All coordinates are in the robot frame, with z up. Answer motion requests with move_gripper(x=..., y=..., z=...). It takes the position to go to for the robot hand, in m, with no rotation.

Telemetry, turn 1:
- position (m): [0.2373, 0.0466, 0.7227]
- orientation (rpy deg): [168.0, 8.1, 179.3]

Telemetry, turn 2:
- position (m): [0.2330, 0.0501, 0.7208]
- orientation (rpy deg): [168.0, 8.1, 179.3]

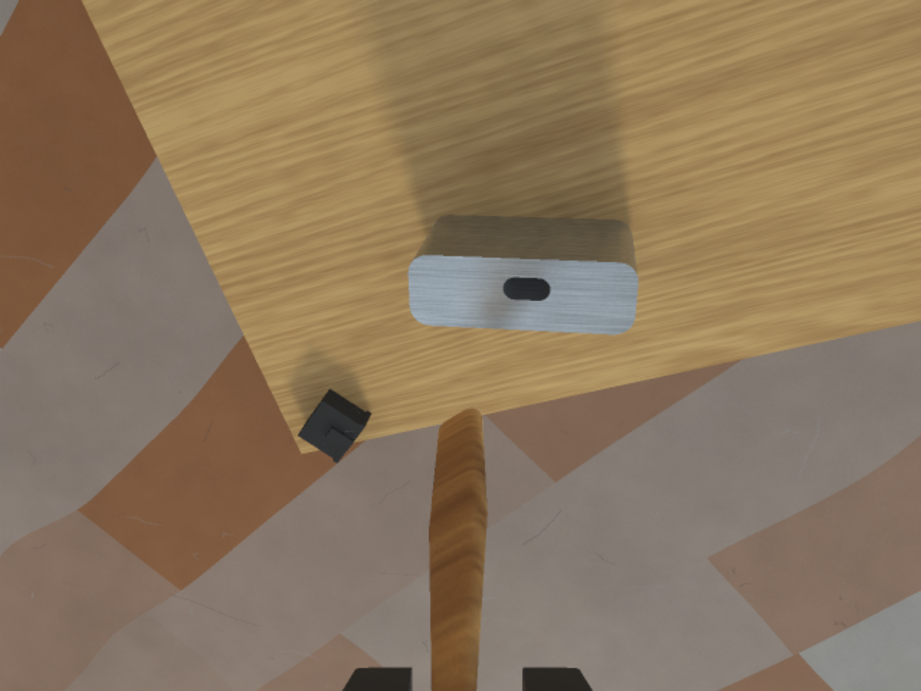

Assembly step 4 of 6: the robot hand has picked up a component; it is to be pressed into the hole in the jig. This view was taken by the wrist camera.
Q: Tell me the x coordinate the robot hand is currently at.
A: 0.2330 m

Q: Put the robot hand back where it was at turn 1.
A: move_gripper(x=0.2373, y=0.0466, z=0.7227)

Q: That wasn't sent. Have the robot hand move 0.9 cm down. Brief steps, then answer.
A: Now at [0.2330, 0.0501, 0.7208]
Move by [0.0000, 0.0000, -0.0090]
x: 0.2330 + 0.0000 = 0.2330
y: 0.0501 + 0.0000 = 0.0501
z: 0.7208 - 0.0090 = 0.7118
Final answer: move_gripper(x=0.2330, y=0.0501, z=0.7118)
